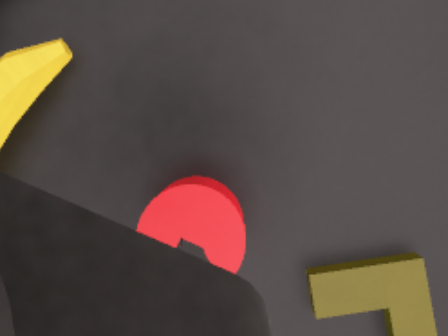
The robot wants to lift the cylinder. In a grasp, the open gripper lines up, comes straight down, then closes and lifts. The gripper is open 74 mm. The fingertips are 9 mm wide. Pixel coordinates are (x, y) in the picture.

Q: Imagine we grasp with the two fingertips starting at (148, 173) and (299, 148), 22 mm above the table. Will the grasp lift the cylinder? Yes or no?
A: No
